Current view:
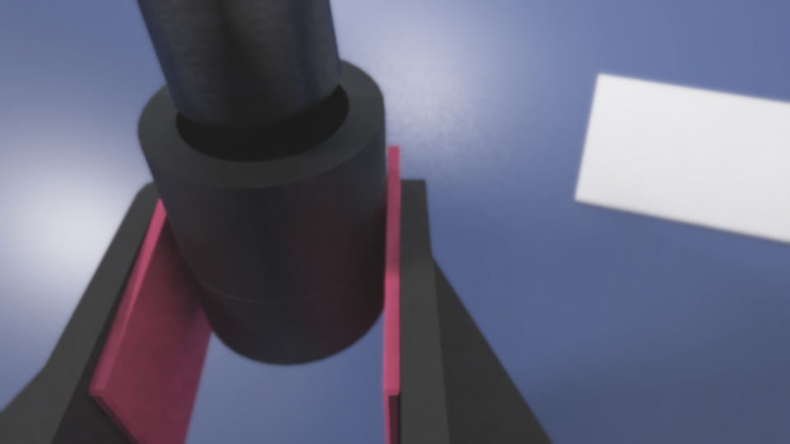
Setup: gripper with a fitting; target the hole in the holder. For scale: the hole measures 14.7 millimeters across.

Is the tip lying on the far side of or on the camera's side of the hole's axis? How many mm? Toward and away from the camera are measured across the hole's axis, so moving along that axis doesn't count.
0.0 mm
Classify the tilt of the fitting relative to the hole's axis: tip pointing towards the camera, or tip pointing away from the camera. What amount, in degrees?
Towards, 8°
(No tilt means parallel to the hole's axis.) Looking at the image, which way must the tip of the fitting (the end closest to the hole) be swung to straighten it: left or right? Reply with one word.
left
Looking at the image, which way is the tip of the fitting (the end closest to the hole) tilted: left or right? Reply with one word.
right
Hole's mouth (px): (263, 108)
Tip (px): (260, 88)
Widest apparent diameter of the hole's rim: 175 px
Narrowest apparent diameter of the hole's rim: 95 px
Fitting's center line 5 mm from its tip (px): (244, 29)
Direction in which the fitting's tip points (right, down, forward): [0.11, 0.79, 0.60]
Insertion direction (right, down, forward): [0.01, 0.71, 0.70]
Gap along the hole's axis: 2.0 mm
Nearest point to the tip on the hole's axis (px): (259, 88)
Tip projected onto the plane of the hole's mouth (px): (264, 108)
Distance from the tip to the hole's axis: 0.0 mm
